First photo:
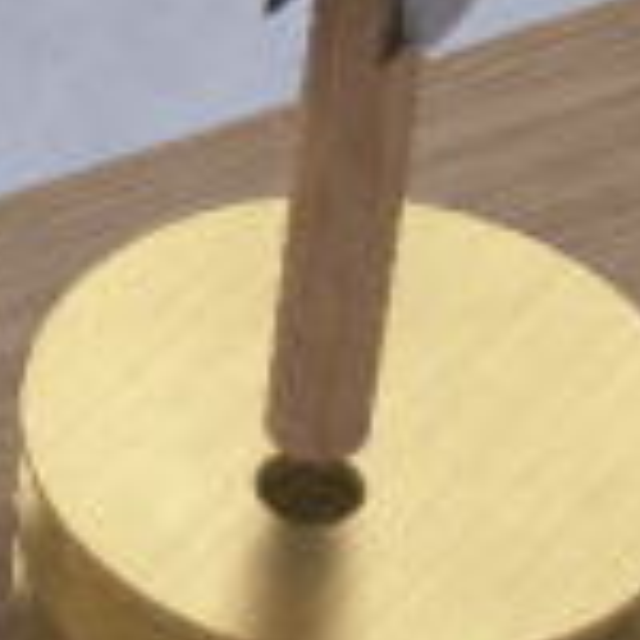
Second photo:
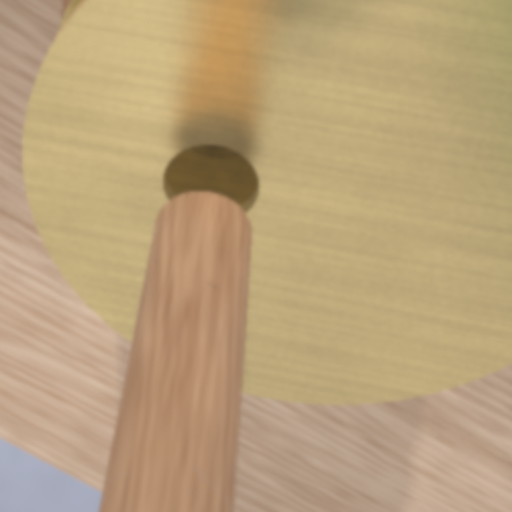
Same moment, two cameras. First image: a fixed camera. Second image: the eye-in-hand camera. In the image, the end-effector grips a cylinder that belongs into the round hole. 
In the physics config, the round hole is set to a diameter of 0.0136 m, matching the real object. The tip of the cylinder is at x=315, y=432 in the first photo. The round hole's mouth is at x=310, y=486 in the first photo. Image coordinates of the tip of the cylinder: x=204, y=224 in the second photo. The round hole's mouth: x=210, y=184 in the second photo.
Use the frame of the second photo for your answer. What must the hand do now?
It's lined up and straight, so push it straight in.
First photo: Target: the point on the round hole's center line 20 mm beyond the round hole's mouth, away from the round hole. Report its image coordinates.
x=326, y=365
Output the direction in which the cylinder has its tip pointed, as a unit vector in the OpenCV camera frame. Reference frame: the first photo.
[0.01, 0.72, 0.69]
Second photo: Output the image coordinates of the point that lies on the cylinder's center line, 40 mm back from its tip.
x=171, y=477
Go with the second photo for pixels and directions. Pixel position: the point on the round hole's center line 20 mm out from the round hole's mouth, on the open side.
x=198, y=280
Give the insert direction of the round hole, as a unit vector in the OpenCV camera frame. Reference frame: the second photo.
[0.17, -0.52, 0.84]
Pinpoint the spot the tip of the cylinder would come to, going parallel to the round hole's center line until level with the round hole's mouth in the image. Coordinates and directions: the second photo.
x=209, y=184
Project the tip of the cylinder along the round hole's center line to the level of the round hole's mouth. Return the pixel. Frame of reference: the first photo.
x=308, y=487
